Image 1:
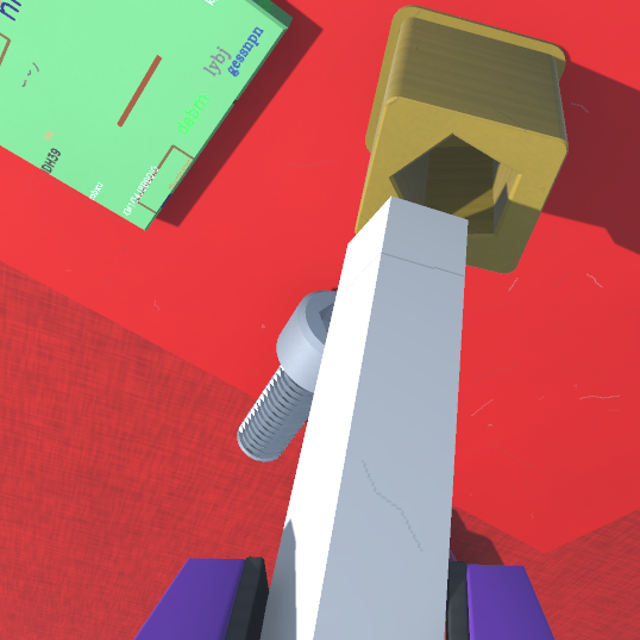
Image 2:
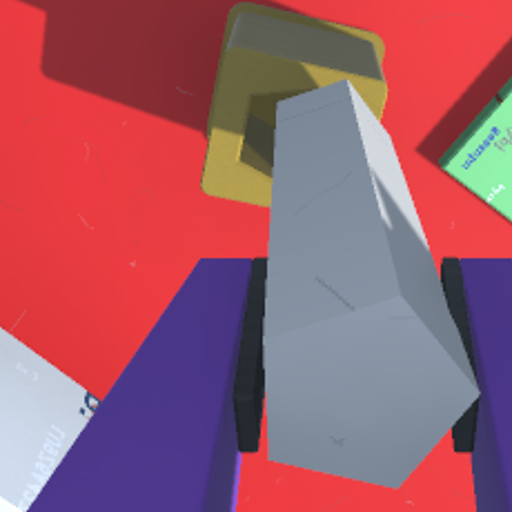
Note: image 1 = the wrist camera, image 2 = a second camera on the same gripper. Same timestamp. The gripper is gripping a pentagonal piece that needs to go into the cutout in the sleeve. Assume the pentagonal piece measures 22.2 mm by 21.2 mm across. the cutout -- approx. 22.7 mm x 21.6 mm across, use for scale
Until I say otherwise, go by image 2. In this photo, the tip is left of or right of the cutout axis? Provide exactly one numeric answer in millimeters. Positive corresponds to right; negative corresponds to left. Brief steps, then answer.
Tip at (328, 137), cutout at (292, 139)
Gap along the axis ≈ 11.1 mm
Pushed straight in, it lands at (327, 119)
Its miss has a component of 35.0 px right
Scale that way ≈ 4.96 px/mm
Offset = 35.0 / 4.96 = 7.1 mm
So: +7.1
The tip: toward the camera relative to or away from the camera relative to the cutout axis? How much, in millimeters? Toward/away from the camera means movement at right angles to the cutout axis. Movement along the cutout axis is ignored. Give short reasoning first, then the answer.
Image 2: tip at (328, 137), cutout at (292, 139)
Image 1: tip at (413, 247), cutout at (455, 194)
Let g be the gap along the axis, d the offset away from image 2's camera, and s the offset to the right in image 2
s ≈ 7.1 mm
In image 2 it looks -0.8 mm out along the axis: 0.33 g + 0.94 d - 0.05 s = -0.8
In image 1 it looks 9.7 mm out along the axis: 0.56 g - 0.83 d = 9.7
Solving: g = 10.9 mm, d = -4.3 mm
So: 4.3 mm toward
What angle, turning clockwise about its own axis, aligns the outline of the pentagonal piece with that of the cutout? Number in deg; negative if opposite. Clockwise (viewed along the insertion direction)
+14
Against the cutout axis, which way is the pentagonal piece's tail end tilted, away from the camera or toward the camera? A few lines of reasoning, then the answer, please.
If it were straight, the pentagonal piece would be seen about 19° from end-on
It's seen about 16° from end-on
Its tail end leans 19 - 16 = 3° toward the camera, so its tip points away from the camera
So: Toward
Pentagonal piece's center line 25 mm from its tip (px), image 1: (398, 353)
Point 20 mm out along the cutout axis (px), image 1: (452, 262)
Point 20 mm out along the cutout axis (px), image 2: (290, 175)
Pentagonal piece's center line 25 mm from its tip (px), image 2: (333, 179)
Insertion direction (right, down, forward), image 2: [-0.05, -0.43, 0.90]
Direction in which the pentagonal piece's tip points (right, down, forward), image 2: [-0.07, -0.39, 0.92]
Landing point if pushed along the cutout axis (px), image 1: (417, 211)
